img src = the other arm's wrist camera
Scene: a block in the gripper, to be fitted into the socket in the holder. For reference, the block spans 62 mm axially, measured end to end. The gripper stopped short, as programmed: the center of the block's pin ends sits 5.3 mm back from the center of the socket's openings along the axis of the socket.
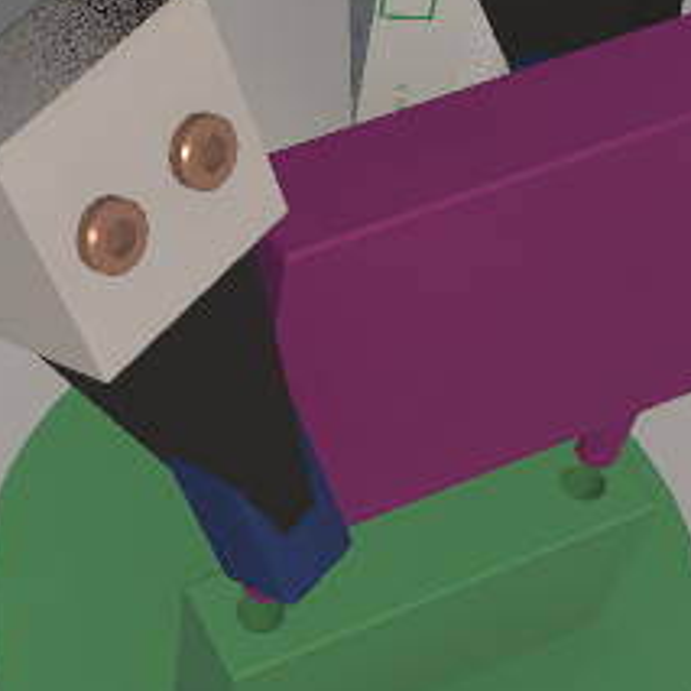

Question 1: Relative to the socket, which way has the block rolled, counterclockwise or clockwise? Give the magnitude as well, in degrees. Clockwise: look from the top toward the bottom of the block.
0°

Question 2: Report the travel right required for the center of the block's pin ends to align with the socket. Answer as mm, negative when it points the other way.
0

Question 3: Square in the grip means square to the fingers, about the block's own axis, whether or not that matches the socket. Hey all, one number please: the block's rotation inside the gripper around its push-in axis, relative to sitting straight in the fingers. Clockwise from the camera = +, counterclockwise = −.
24°

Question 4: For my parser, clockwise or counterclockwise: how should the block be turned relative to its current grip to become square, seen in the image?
counterclockwise

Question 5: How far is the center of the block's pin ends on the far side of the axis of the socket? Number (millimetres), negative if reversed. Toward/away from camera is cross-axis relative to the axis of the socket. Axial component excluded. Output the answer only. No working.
0
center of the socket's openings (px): [426, 543]
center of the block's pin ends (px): [433, 517]
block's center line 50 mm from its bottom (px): [534, 207]
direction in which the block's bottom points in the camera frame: [-0.04, 0.47, 0.88]
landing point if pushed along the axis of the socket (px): [425, 542]
